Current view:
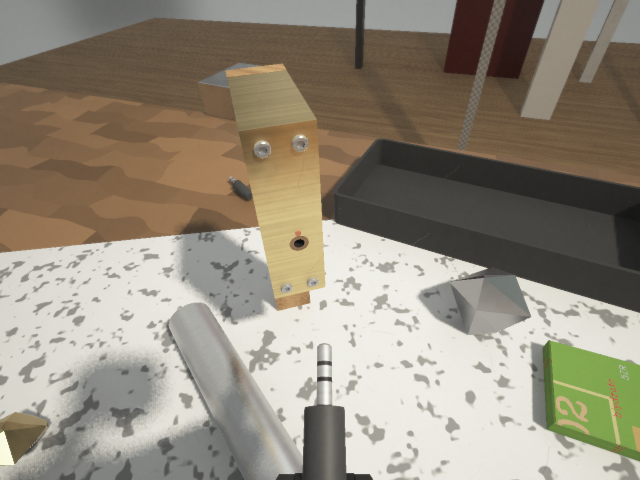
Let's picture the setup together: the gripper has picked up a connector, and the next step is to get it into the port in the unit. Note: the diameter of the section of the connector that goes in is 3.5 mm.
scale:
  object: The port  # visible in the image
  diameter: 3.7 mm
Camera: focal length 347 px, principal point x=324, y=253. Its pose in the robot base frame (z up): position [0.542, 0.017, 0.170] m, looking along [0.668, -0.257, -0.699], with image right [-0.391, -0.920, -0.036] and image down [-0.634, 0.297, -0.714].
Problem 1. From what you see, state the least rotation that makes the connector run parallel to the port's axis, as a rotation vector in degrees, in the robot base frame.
[2, 15, 15]
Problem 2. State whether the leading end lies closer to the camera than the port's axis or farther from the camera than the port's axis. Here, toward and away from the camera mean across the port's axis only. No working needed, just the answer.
Closer
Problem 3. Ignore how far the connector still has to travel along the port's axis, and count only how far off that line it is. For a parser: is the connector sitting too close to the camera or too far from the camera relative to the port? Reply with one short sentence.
It is too close to the camera.
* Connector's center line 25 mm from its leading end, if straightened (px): x=358, y=456
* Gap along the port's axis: 43.3 mm
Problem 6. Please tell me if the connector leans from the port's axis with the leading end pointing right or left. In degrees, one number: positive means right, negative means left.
17
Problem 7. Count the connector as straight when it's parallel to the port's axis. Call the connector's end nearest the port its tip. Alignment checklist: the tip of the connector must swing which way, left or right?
left
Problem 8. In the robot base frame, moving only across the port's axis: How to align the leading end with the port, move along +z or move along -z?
-z
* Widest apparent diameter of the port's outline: 11 px
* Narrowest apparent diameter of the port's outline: 8 px
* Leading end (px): x=324, y=344
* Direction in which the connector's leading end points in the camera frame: [0.00, -0.86, 0.51]
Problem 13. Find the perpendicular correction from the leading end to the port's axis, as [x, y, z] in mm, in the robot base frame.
[-0.4, -2.6, -5.8]
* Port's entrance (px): x=299, y=243
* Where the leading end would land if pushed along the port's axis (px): x=289, y=231
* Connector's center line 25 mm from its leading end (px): x=324, y=466
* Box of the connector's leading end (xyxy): [319, 343, 329, 345]
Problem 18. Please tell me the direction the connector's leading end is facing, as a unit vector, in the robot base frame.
[0.88, -0.39, 0.26]
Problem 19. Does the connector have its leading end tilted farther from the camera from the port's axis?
No
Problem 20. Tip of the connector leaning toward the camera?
Yes
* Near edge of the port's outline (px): x=298, y=239
